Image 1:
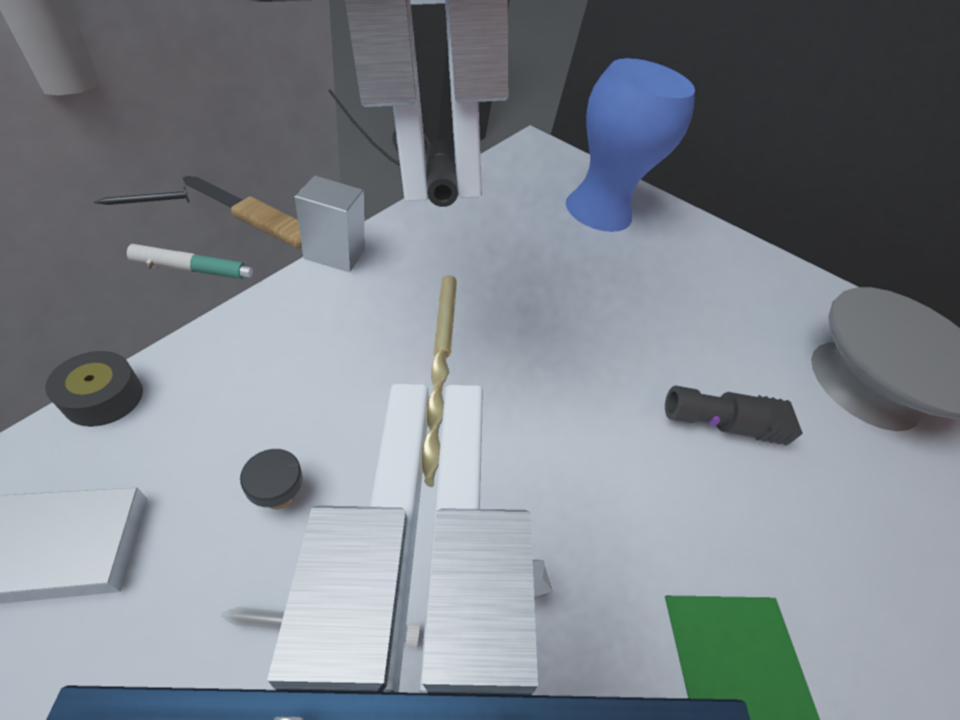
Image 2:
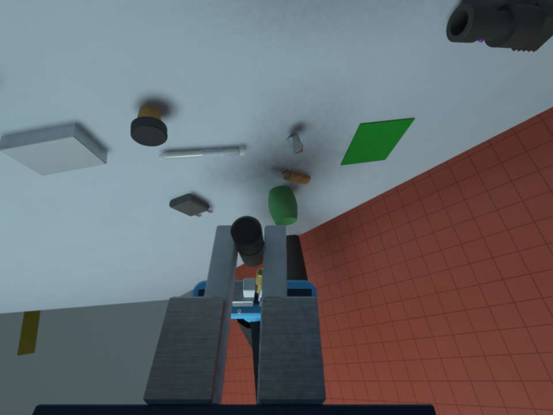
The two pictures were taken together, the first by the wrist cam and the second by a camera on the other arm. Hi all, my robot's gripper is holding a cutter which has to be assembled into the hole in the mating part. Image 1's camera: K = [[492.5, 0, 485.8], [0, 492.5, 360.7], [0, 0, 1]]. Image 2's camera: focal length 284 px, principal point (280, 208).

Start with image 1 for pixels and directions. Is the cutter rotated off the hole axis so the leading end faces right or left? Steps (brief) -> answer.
Leading end at (449, 280)
50 mm back along its center line: (437, 398)
If it were straight, that would be at (456, 396)
The difference has a component of 18.5 px left
At about 3.62 px/mm, that's 18.5 / 3.62 = 5.1 mm
Its back end leans asin(5.1 / 50) = 6° that way, so its leading end points right
Final answer: Right

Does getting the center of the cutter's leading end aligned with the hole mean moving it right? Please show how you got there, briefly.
Leading end at (449, 280), hole at (442, 193)
Gap along the axis ≈ 51.4 mm
Pushed straight in, it lands at (444, 199)
Its miss has a component of 1.5 px right
Scale that way ≈ 2.45 px/mm
Offset = 1.5 / 2.45 = 0.6 mm
Final answer: No

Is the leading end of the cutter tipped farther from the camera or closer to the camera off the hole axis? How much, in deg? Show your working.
Leading end at (449, 280)
50 mm back along its center line: (437, 398)
If it were straight, that would be at (456, 396)
The difference has a component of 1.9 px farther from the camera
At about 2.18 px/mm, that's 1.9 / 2.18 = 0.9 mm
Its back end leans asin(0.9 / 50) = 1° that way, so its leading end points closer to the camera
Final answer: Closer, 1°

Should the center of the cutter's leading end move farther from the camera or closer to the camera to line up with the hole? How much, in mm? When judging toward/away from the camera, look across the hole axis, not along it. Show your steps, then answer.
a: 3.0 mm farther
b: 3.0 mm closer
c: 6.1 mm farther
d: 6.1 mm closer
Image 1: leading end at (449, 280), hole at (442, 193)
Image 2: leading end at (260, 272), hole at (253, 254)
Let g be the gap along the axis, d the offset away from image 1's camera, and s the offset to the right in image 1
s ≈ 0.6 mm
In image 1 it looks 28.3 mm out along the axis: 0.5 g + 0.87 d = 28.3
In image 2 it looks 12.8 mm out along the axis: 0.3 g - 0.91 d + 0.27 s = 12.8
Solving: g = 51.3 mm, d = 3.0 mm
Final answer: b
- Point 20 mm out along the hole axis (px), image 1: (444, 221)
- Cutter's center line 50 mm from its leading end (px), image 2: (258, 285)
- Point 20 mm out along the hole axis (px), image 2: (256, 264)
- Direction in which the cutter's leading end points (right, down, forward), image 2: [0.10, -0.42, -0.90]
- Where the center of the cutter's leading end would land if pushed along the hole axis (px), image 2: (254, 249)

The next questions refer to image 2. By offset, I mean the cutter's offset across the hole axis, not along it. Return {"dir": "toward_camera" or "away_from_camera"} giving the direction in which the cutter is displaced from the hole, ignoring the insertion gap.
{"dir": "away_from_camera"}

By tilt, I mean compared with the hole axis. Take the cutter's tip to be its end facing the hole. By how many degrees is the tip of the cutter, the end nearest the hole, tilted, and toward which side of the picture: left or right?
5° to the right
